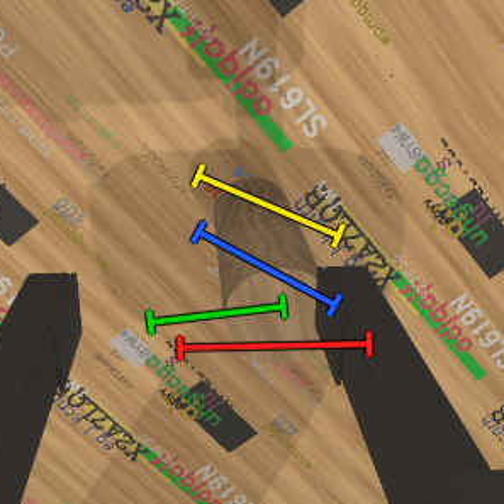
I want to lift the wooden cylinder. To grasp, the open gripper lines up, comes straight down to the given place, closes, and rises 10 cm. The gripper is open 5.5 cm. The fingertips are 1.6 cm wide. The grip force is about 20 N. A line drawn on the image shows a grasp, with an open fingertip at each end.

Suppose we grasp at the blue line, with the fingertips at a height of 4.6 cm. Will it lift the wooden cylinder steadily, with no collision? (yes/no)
yes
